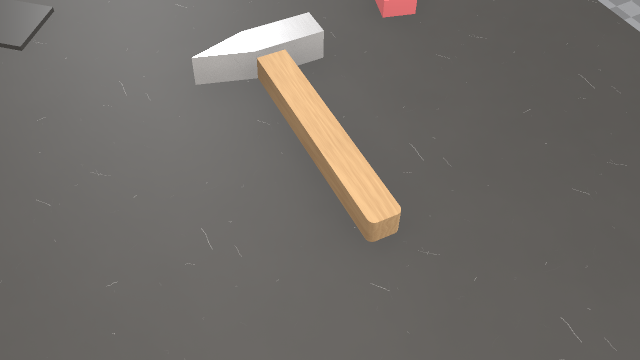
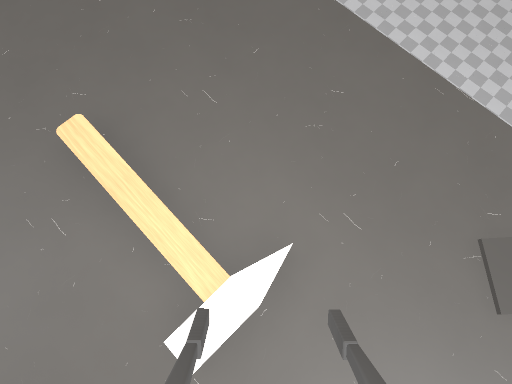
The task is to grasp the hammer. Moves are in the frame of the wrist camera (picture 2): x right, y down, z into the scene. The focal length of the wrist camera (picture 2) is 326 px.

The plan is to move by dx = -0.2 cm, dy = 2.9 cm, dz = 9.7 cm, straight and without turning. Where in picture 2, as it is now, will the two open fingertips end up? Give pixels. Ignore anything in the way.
(224, 307) and (299, 307)

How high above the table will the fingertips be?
0.8 cm

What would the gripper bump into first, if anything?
The hammer

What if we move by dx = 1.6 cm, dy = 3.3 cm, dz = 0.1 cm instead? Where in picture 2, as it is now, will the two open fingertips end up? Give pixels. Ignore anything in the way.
(239, 378) and (357, 379)

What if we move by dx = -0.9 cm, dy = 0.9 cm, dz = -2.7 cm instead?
(179, 360) and (320, 361)
